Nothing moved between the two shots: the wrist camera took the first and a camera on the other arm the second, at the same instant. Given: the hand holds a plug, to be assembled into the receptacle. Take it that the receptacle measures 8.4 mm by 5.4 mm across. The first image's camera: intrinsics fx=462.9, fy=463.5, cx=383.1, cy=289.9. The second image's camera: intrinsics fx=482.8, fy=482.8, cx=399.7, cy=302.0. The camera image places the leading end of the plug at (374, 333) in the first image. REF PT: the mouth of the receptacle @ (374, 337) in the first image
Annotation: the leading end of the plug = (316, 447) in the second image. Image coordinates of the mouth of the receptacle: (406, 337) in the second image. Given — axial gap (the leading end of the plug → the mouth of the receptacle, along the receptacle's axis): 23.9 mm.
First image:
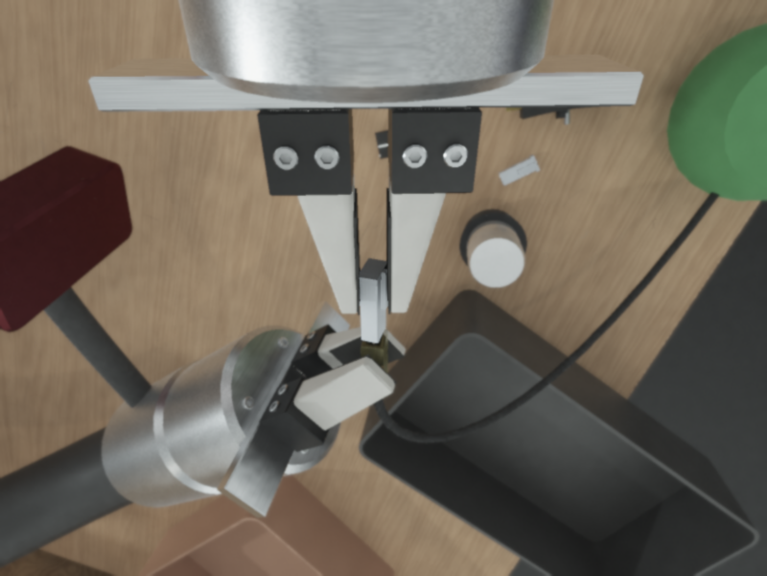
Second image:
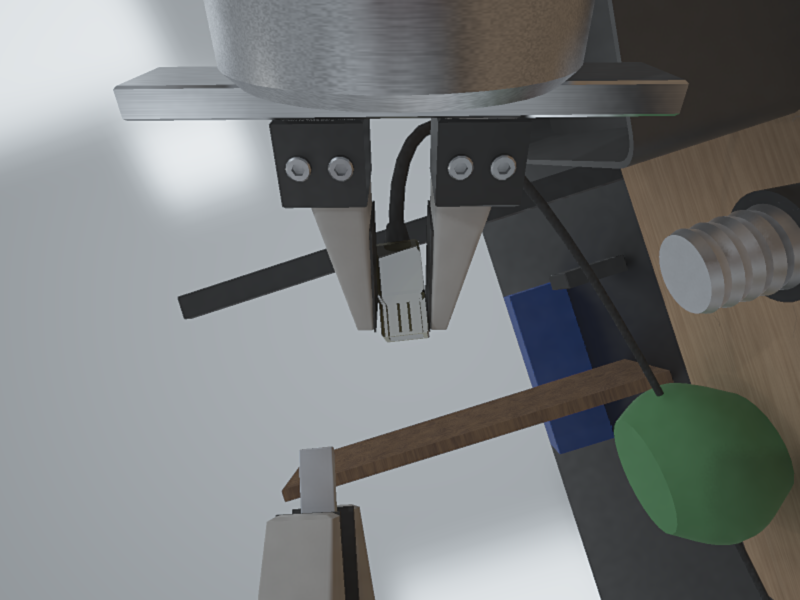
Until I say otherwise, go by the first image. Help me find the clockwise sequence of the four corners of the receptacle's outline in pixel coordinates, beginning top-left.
(369, 329), (383, 330), (379, 346), (365, 344)
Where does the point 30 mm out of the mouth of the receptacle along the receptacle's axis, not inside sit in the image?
(373, 268)
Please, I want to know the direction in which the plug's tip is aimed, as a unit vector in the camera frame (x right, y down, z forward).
[0.00, 0.81, 0.58]
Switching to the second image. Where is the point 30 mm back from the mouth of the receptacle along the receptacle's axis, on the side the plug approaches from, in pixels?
(418, 466)
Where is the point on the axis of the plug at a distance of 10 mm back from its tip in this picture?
(318, 491)
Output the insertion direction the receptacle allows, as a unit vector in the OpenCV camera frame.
[-0.09, -0.96, 0.27]
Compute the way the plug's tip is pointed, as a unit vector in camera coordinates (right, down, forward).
[-0.09, -0.96, 0.27]
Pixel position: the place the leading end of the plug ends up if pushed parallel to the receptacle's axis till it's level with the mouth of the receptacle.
(312, 351)
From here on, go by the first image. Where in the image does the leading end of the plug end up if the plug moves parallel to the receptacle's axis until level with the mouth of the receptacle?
(375, 390)
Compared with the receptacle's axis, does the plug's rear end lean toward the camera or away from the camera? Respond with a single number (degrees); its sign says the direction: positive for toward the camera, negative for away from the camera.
0
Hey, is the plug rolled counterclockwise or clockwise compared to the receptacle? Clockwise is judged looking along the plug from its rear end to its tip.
clockwise
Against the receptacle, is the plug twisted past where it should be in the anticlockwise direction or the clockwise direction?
clockwise
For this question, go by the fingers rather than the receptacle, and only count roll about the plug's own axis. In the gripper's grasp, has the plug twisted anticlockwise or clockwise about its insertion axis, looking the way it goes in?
Clockwise
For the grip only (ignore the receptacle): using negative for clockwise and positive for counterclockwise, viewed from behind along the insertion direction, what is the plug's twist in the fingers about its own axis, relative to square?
-19°
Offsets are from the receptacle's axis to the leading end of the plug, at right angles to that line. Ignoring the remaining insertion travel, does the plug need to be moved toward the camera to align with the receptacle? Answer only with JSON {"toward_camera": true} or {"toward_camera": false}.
{"toward_camera": false}
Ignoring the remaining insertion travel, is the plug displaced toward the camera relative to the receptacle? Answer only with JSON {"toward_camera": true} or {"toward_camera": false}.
{"toward_camera": true}
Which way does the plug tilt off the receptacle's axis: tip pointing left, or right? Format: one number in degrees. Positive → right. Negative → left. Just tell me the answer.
0
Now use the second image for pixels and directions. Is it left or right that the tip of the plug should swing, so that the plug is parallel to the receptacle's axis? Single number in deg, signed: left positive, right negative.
0
